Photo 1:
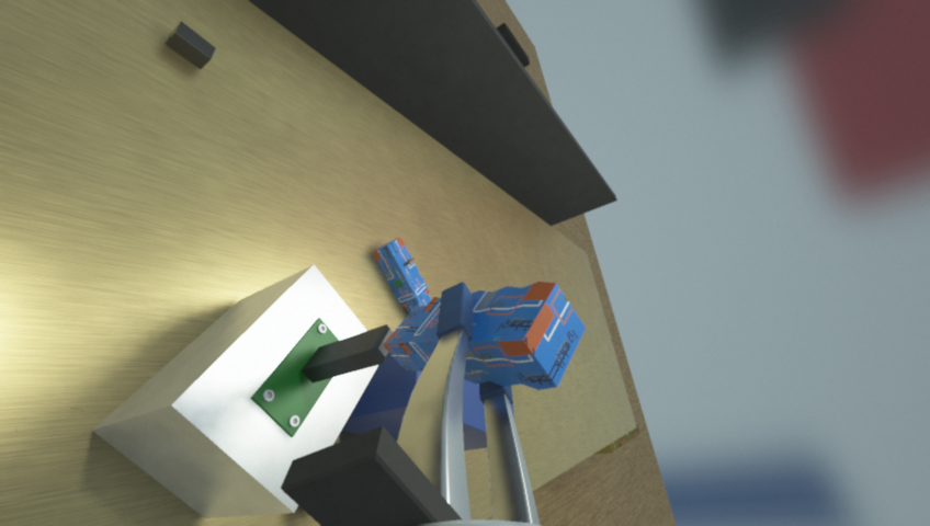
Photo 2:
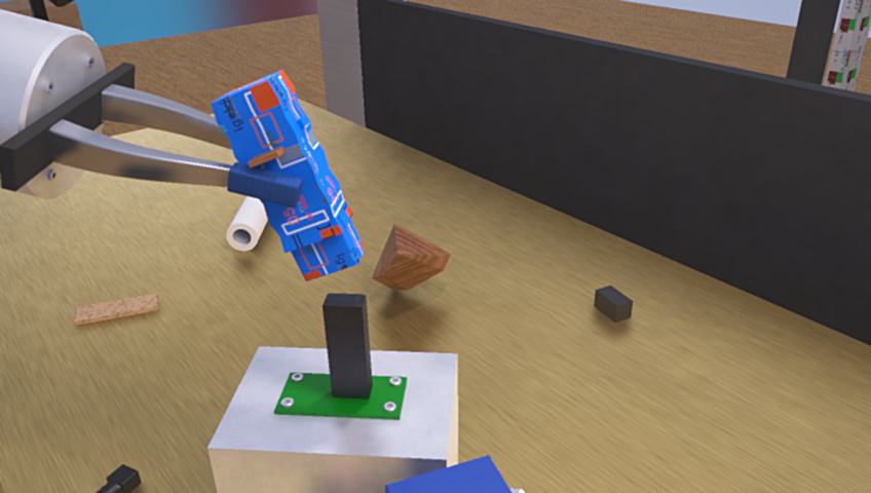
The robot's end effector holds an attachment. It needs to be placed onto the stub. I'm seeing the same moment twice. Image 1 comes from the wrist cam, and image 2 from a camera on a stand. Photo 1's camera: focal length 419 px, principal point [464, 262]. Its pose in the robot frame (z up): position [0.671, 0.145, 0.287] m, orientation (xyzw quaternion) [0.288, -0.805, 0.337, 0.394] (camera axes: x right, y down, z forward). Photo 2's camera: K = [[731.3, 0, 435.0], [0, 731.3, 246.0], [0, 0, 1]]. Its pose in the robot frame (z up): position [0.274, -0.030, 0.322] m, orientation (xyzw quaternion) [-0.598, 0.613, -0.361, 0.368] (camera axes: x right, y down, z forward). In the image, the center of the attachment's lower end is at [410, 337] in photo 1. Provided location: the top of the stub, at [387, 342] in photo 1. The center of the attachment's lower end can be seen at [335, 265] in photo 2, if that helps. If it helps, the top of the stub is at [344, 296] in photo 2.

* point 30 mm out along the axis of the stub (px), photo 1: [434, 328]
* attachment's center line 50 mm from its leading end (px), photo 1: [480, 335]
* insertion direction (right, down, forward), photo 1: [-0.83, 0.32, 0.46]
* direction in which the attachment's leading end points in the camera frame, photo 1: [-0.65, 0.15, 0.74]
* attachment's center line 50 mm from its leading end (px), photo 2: [287, 167]
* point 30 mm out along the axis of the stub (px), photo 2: [338, 240]
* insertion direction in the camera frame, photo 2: [0.02, 0.88, 0.47]
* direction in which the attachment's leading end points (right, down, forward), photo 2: [0.37, 0.86, 0.35]
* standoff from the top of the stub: 1.68 cm
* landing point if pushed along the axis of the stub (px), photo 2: [338, 296]
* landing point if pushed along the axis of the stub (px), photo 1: [385, 345]
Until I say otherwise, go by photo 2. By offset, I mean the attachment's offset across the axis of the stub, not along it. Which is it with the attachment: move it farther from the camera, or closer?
Move it closer to the camera, 1.2 mm.
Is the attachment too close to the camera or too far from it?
Too far
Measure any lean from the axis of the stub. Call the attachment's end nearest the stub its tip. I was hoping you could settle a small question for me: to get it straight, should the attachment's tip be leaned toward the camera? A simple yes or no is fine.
No
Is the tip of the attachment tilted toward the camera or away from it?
toward
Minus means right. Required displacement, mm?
-2.4 mm
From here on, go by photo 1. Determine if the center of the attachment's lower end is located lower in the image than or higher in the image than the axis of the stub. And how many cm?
lower, 0.09 cm
